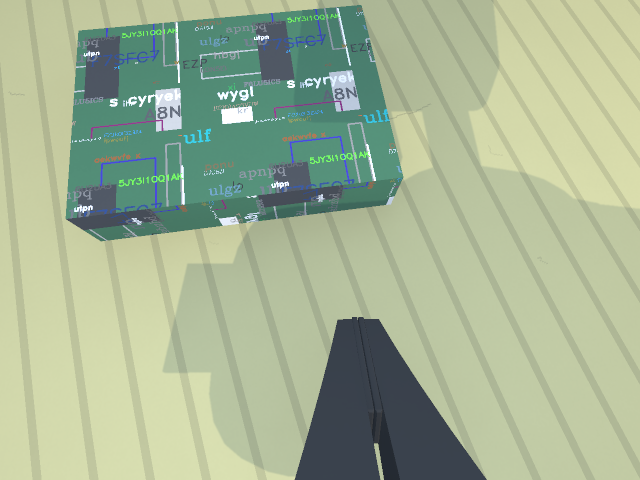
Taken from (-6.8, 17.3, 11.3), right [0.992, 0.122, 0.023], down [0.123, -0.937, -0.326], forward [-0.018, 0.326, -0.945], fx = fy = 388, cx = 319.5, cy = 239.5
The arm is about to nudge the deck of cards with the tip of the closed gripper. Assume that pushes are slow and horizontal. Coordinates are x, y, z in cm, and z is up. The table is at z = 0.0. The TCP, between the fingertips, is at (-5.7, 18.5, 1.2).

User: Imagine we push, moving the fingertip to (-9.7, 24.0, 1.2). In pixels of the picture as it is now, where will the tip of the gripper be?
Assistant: (241, 130)

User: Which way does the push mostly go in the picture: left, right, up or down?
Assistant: up

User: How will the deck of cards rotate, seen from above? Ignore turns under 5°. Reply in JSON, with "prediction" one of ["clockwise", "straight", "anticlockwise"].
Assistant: {"prediction": "straight"}

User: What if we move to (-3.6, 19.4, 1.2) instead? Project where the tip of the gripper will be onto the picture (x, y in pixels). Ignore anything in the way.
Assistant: (439, 307)

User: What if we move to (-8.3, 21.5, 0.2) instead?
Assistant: (279, 224)

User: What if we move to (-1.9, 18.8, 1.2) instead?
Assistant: (505, 336)

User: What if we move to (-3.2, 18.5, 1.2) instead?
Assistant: (454, 343)
